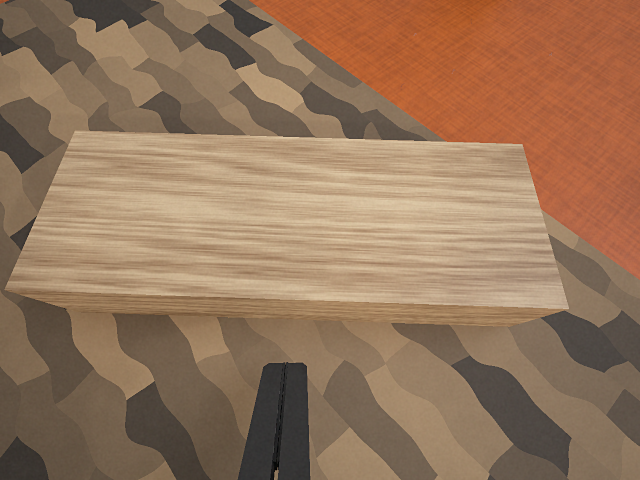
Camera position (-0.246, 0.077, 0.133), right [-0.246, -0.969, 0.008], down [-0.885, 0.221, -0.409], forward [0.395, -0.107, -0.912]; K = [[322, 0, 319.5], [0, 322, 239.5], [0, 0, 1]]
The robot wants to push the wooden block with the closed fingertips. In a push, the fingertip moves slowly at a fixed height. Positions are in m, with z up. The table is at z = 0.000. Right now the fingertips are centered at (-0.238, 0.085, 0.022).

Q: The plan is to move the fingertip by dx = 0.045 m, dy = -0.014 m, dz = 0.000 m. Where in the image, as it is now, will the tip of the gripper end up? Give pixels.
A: (298, 234)

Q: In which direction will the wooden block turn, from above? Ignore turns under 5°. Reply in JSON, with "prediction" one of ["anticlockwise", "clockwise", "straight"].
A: {"prediction": "straight"}

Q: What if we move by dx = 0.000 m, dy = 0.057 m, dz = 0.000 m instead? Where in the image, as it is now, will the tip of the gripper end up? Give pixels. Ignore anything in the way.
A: (102, 415)

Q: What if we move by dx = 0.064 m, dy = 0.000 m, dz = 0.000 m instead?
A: (253, 200)

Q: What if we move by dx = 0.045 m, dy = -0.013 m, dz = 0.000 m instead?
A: (295, 235)

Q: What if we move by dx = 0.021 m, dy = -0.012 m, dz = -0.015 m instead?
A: (307, 305)
